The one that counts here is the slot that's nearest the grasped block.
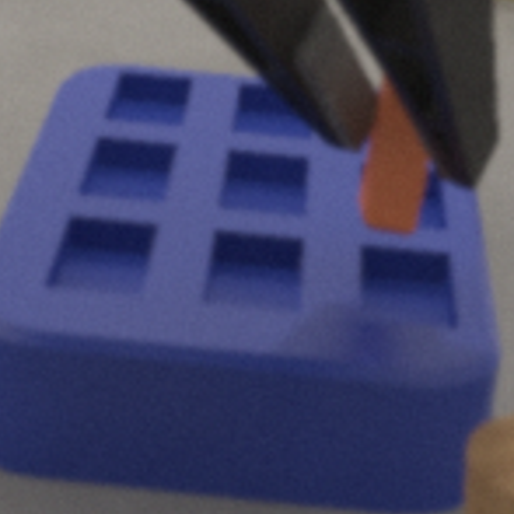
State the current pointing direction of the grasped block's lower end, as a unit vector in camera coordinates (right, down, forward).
[-0.17, 0.97, 0.15]
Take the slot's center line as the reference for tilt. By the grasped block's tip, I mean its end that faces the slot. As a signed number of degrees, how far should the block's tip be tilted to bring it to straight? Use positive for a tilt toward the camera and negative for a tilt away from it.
-13.1°
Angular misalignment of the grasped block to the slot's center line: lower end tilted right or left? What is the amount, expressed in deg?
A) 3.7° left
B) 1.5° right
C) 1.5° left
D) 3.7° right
A
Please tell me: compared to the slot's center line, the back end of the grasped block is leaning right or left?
right
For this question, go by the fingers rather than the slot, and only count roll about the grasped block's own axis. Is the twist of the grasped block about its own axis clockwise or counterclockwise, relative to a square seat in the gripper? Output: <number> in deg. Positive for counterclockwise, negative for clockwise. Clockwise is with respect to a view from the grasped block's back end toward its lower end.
+30.9
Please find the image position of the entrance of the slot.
(407, 284)
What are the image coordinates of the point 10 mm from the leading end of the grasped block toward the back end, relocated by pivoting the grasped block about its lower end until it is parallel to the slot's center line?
(393, 151)
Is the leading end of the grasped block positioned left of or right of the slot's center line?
left
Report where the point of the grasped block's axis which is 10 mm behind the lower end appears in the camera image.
(398, 147)
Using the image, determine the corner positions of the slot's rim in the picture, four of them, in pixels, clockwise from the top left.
(359, 243), (450, 252), (458, 328), (360, 318)
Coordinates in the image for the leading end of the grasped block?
(384, 221)
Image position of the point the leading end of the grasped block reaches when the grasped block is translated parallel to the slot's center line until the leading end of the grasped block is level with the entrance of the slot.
(377, 281)
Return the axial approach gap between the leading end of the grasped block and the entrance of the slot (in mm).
9 mm
